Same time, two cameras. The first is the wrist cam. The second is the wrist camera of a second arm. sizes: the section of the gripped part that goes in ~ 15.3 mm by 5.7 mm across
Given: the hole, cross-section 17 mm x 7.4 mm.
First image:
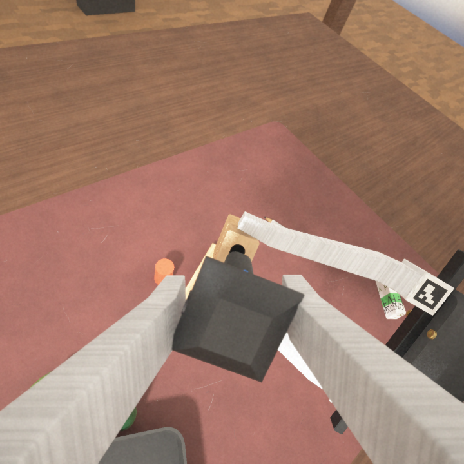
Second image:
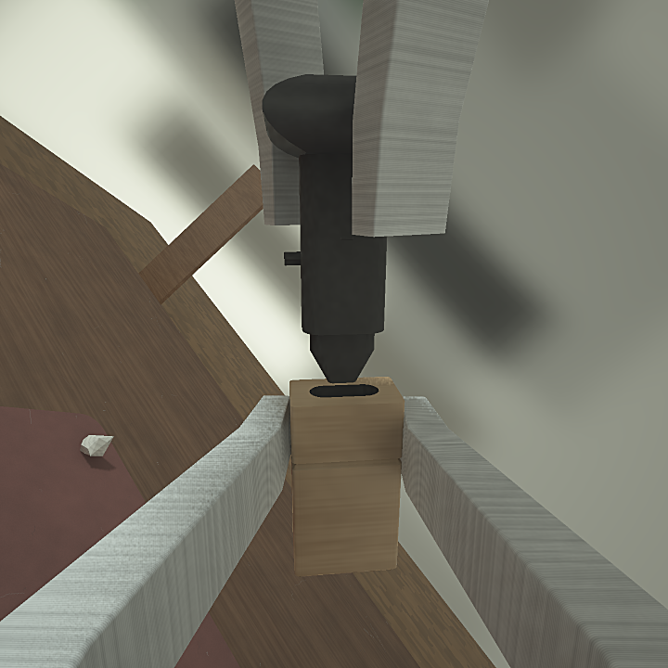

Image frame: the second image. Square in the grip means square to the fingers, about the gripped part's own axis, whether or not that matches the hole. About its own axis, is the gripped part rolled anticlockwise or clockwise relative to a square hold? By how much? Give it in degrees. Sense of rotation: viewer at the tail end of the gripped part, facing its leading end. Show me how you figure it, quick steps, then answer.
Across its leading end, its midline runs from [328, 381] to [355, 380]
Square in the fingers, that would run from [329, 383] to [353, 378]
So it's rolled about 23° clockwise
Final answer: 23° clockwise
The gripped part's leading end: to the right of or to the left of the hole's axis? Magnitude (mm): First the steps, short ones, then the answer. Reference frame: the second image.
Leading end at [341, 381], hole at [344, 390]
Gap along the axis ≈ 2.6 mm
Pushed straight in, it lands at [341, 391]
Its miss has a component of 2.4 px to the left
Scale that way ≈ 4.1 px/mm
Offset = 2.4 / 4.1 = 0.6 mm
Final answer: 0.6 mm left
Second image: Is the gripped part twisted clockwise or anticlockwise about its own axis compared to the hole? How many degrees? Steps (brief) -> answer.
Across its leading end, its midline runs from [328, 381] to [355, 380]
Matched to the hole, that would run from [328, 381] to [355, 380]
So it's rolled about 0°
Final answer: 0°
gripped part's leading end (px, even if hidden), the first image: [233, 262]
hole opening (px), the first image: [233, 260]
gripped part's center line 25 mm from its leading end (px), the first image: [234, 282]
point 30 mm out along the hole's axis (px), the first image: [234, 282]
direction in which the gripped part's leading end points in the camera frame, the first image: [0.00, -0.22, 0.97]
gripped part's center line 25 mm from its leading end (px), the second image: [342, 278]
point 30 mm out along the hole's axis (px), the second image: [345, 267]
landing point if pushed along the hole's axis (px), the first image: [233, 261]
